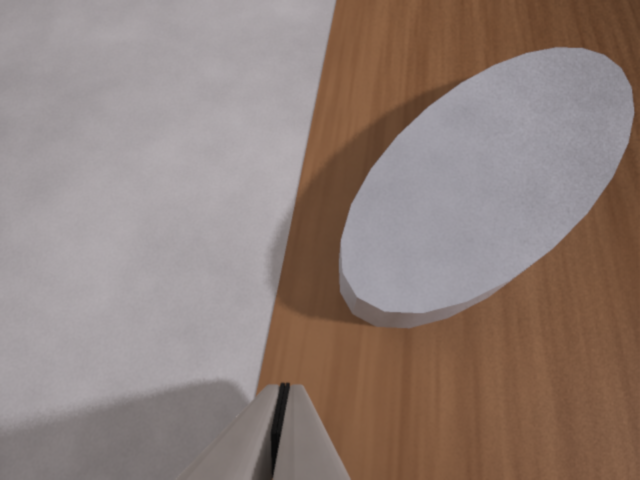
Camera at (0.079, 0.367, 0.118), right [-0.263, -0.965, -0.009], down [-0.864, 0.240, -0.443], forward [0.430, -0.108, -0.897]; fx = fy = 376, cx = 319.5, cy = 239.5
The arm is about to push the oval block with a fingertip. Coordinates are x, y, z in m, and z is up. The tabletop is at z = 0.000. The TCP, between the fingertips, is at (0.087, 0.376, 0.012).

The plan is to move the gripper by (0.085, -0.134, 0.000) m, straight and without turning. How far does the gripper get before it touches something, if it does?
About 0.028 m
